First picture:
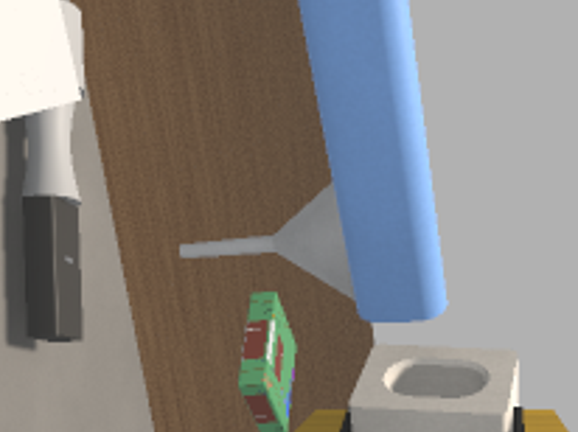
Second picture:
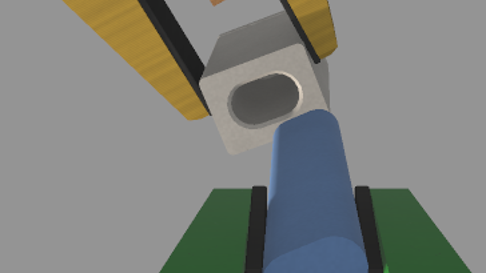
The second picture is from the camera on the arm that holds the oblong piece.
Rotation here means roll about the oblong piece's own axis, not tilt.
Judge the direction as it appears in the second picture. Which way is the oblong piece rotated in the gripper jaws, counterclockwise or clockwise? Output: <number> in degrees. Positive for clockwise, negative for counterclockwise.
-23

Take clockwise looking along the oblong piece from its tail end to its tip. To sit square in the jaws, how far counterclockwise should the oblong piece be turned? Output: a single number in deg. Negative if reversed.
-23

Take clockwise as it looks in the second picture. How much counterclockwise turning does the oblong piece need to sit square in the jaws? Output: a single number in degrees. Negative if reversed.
-23

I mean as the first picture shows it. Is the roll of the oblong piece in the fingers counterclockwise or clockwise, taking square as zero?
Counterclockwise
